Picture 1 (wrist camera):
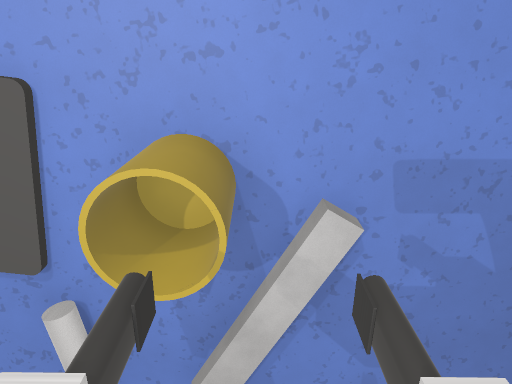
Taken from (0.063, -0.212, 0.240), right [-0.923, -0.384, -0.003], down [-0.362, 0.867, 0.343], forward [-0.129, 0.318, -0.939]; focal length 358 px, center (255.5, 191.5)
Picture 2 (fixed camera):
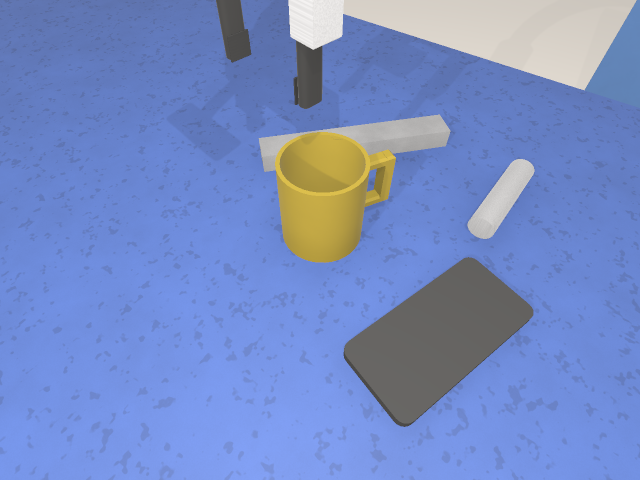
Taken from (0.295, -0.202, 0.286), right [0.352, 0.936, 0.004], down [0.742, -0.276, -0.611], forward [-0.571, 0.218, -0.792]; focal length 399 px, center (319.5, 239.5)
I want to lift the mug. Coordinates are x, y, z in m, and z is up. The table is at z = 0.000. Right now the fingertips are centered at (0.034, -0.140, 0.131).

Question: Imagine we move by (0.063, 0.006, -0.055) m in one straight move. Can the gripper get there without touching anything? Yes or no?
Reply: No
